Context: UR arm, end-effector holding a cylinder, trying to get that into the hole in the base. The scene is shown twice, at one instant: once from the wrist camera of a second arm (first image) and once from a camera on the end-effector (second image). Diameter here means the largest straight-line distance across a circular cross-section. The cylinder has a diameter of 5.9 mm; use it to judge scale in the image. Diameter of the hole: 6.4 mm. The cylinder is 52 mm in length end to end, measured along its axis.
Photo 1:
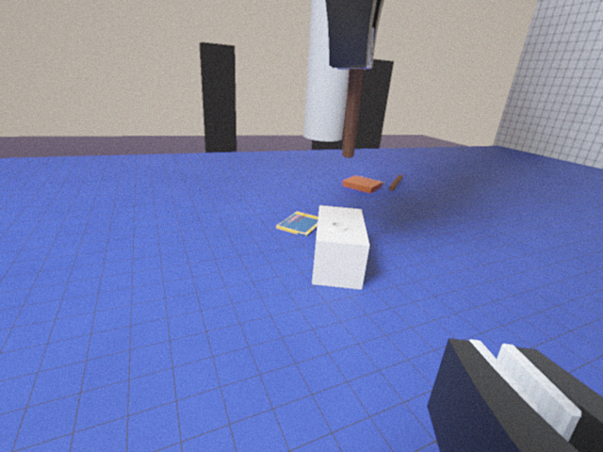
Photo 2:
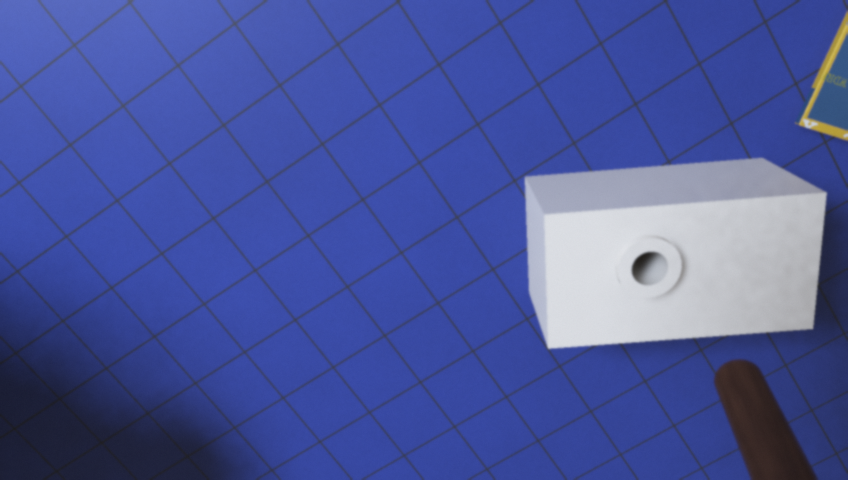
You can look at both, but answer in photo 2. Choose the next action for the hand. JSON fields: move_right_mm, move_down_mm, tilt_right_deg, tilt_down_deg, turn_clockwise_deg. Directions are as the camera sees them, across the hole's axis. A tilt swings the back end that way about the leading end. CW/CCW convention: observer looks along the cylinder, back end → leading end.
{"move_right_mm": -0.9, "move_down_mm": -0.6, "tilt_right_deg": 10, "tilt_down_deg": 2, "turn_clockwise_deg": 0}
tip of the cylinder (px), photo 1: (348, 156)
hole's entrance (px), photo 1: (338, 224)
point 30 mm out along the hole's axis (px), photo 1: (344, 169)
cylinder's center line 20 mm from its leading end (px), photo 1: (351, 114)
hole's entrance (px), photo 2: (649, 268)
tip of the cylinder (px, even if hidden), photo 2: (737, 378)
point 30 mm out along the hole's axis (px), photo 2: (712, 349)
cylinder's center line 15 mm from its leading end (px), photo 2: (767, 443)
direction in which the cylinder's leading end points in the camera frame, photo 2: [0.18, -0.30, 0.94]
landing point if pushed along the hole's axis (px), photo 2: (654, 271)
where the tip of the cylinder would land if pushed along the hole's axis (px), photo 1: (339, 224)
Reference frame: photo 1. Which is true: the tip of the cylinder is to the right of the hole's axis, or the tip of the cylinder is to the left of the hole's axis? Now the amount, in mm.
0.6 mm right
